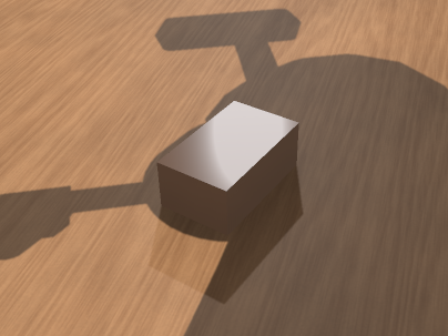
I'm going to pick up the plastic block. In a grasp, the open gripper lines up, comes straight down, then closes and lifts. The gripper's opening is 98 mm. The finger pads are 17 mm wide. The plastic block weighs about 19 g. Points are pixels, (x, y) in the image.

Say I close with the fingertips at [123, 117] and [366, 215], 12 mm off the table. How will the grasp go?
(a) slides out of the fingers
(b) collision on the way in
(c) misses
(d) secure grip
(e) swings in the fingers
d
